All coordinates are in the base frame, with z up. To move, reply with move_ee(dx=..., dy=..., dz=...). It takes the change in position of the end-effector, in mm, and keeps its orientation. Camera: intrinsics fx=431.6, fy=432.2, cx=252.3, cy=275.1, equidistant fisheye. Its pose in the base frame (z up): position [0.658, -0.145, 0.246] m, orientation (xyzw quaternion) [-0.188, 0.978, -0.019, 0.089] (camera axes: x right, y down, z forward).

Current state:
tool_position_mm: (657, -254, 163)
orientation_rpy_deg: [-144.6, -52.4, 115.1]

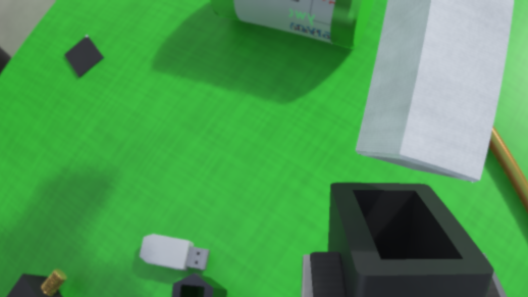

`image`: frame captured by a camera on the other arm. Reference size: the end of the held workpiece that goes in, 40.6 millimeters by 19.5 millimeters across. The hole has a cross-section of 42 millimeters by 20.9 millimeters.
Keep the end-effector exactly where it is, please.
move_ee(dx=0, dy=0, dz=0)
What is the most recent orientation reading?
[-144.6, -52.4, 115.1]
